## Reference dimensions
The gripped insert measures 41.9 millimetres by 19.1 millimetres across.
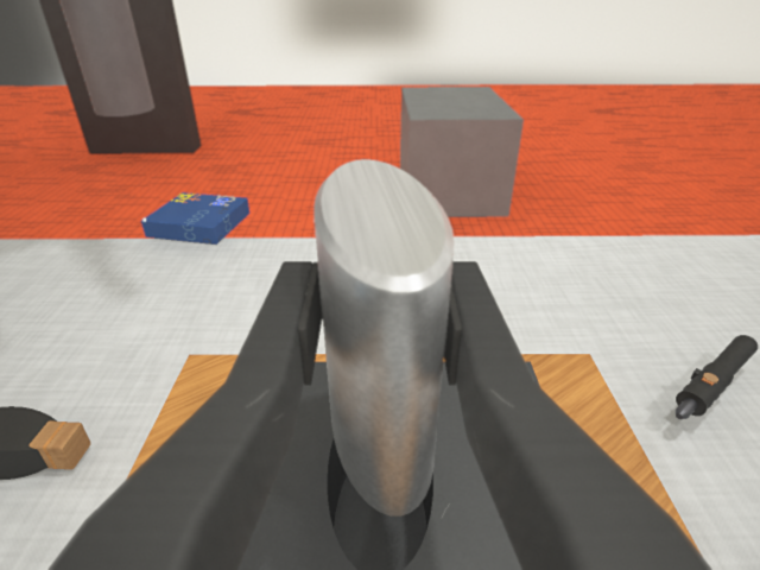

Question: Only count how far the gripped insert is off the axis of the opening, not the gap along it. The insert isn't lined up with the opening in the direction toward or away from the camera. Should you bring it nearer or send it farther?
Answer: Nearer
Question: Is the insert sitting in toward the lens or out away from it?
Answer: out
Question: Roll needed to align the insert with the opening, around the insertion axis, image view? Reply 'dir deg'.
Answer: cw 9
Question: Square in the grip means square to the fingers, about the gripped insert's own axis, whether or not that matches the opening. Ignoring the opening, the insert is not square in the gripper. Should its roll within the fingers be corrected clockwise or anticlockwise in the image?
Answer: Clockwise
